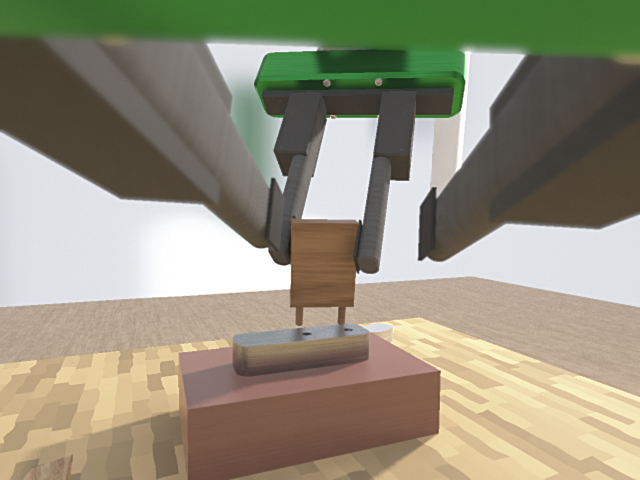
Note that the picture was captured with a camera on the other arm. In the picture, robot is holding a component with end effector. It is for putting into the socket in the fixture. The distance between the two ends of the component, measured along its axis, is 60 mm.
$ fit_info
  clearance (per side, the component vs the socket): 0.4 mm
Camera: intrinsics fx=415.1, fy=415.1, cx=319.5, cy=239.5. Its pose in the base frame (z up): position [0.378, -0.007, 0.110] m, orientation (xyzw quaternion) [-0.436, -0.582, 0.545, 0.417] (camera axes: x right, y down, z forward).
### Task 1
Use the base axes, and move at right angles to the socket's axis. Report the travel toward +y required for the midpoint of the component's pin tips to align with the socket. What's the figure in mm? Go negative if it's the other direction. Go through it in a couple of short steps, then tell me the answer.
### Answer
Move to the right ≈ 4.4 mm, along [-0.26, 0.97, 0.00]
Move away from the viewer ≈ -12.6 mm, along [-0.97, -0.26, 0.00]
y: 4.4 × 0.97 + -12.6 × -0.26 = 7.5 mm
=> 7.5
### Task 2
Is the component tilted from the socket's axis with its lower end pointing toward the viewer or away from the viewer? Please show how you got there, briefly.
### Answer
If it were straight, the component would be seen about 75° from end-on
It's seen about 63° from end-on
Its tail end leans 75 - 63 = 12° toward the viewer, so its lower end points away from the viewer
=> away
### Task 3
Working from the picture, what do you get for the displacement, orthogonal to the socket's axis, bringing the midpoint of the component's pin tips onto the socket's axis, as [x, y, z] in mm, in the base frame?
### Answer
[11.1, 7.5, 0.0]
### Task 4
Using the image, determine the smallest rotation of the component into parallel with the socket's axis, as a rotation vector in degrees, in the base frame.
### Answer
[5, -11, 0]
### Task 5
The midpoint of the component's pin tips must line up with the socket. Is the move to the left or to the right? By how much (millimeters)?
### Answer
right, 4.4 mm
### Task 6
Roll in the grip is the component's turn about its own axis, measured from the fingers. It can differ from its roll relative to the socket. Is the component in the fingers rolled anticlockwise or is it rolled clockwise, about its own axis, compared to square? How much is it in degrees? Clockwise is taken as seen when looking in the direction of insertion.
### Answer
anticlockwise, 21°
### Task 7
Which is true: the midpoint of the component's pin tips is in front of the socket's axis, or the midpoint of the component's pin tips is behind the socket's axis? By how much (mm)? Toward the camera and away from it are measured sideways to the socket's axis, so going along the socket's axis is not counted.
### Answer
behind, 12.6 mm
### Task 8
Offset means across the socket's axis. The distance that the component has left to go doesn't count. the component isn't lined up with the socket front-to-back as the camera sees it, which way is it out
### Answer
back, away from the camera
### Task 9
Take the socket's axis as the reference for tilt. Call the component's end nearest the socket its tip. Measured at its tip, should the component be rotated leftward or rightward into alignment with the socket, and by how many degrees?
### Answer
Rightward, 2°
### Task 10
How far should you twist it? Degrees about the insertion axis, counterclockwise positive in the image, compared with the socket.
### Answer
+14
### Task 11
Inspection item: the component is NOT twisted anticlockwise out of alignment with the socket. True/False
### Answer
True
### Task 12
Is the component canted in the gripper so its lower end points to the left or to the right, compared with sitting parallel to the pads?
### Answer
left
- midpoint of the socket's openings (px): (328, 331)
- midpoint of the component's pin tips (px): (320, 324)
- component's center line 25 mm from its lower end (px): (322, 283)
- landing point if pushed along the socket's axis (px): (320, 325)
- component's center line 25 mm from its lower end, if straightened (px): (320, 280)
